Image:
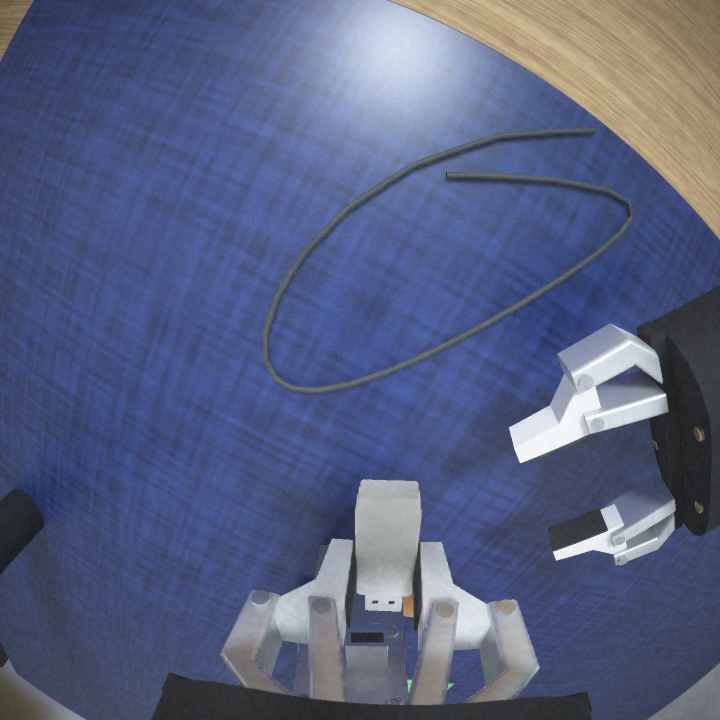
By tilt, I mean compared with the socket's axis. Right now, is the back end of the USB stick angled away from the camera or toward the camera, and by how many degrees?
Toward the camera, 4.4 degrees
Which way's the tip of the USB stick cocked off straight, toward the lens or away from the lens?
Away
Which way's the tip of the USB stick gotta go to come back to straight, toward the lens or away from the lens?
Toward
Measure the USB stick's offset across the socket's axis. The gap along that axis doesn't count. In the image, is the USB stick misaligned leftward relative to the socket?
No
